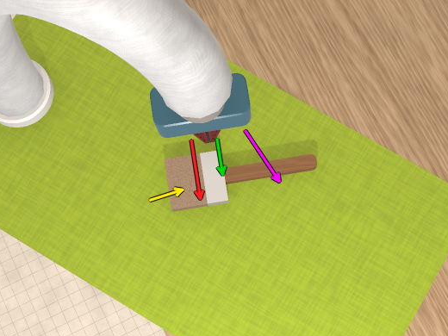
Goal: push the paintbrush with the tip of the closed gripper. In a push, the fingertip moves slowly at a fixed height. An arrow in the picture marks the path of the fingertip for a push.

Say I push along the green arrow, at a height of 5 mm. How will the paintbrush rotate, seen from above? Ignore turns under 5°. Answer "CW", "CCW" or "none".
none
